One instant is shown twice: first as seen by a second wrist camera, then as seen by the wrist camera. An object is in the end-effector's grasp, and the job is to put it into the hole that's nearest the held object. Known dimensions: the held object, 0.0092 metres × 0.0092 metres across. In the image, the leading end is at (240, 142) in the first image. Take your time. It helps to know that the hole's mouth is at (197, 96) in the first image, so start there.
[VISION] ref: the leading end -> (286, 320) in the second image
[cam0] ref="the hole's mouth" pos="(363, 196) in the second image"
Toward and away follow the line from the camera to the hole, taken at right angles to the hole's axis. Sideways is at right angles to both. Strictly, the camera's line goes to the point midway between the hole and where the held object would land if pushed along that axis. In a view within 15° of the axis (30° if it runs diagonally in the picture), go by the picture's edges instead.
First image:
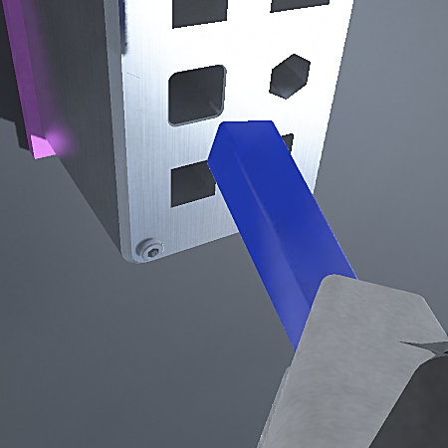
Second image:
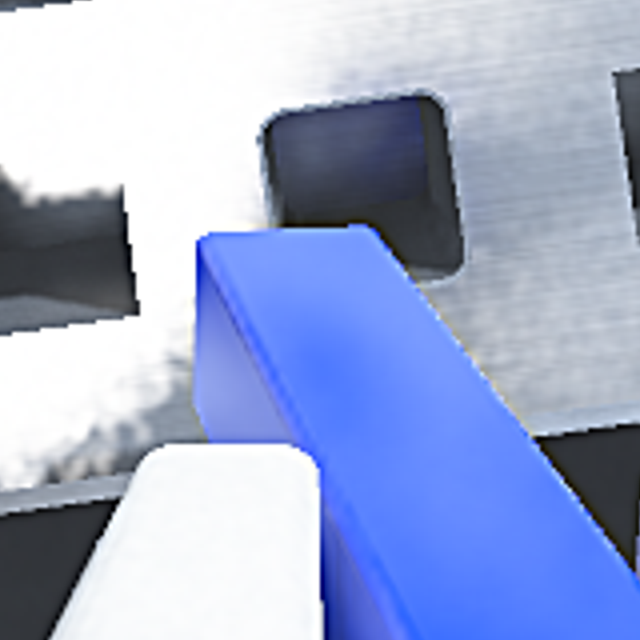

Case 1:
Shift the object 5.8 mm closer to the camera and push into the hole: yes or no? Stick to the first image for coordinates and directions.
No. That move goes the wrong way. Tilt the object's back end 11 degrees right, pivoting on its leading end. Twist it 8 degrees counterclockwise, as seen from its back end. Move the object 5.8 mm farther from the camera. Then slide it straight in.
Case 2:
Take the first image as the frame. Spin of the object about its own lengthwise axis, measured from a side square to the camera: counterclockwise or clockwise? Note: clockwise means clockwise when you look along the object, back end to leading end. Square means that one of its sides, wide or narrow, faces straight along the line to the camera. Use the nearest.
clockwise
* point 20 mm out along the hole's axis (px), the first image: (255, 164)
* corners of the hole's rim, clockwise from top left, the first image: (169, 74), (225, 64), (222, 115), (169, 126)
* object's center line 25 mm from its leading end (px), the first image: (304, 270)
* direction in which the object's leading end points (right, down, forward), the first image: [-0.43, -0.81, 0.40]
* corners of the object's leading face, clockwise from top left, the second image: (194, 231), (379, 226), (376, 408), (193, 416)
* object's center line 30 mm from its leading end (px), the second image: (409, 540)
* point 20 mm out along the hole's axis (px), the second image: (376, 245)
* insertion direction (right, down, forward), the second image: [0.00, 0.07, 1.00]
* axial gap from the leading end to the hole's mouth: 19.5 mm
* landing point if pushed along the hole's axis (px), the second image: (285, 264)
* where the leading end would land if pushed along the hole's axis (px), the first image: (181, 74)
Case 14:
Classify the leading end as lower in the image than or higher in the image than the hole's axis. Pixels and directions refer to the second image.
lower
